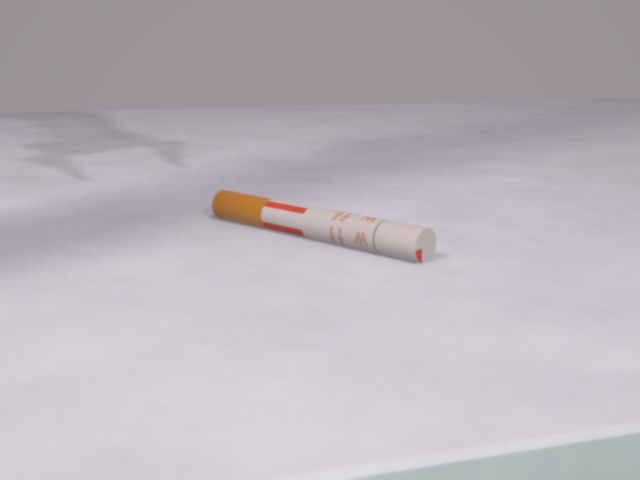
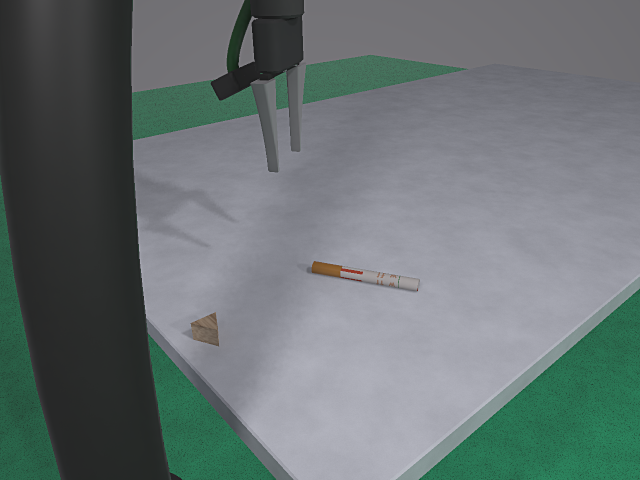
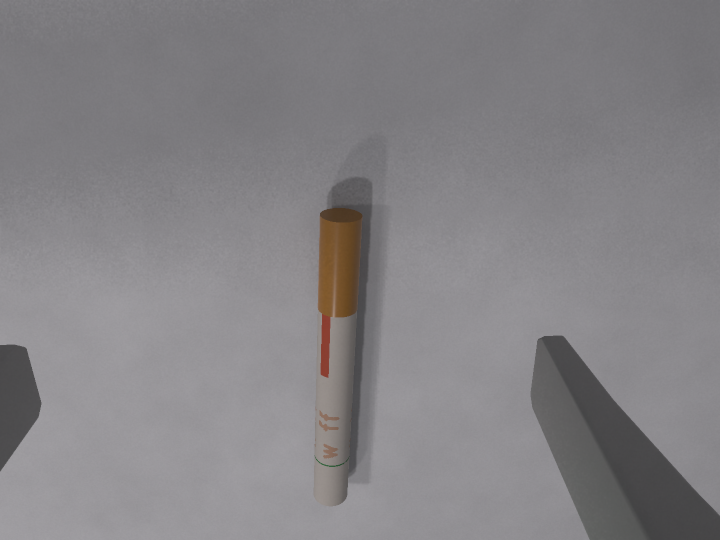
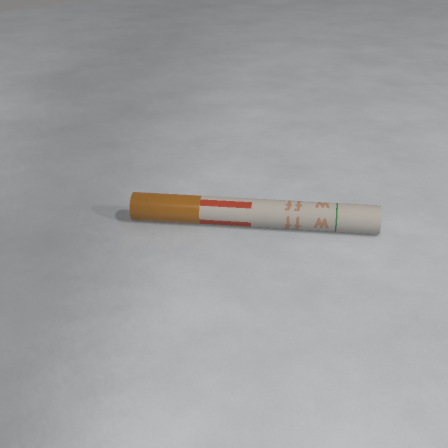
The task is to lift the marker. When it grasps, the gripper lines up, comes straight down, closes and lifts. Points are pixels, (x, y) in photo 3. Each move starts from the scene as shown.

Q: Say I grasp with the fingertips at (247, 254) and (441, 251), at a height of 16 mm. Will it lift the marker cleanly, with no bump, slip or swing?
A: No

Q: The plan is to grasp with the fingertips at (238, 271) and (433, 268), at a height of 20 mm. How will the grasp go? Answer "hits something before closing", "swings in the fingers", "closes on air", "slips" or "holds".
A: closes on air

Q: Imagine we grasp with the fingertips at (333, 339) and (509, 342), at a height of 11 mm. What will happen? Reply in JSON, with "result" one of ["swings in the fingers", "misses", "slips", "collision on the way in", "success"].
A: {"result": "collision on the way in"}

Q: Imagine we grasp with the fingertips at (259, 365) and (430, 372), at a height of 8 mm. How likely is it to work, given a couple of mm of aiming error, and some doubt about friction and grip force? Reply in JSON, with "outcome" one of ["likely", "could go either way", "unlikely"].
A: {"outcome": "likely"}

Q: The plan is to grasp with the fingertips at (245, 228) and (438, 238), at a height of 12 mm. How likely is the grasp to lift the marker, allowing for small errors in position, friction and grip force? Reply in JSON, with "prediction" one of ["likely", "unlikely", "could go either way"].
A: {"prediction": "could go either way"}

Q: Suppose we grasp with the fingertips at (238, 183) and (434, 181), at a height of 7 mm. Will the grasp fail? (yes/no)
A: yes
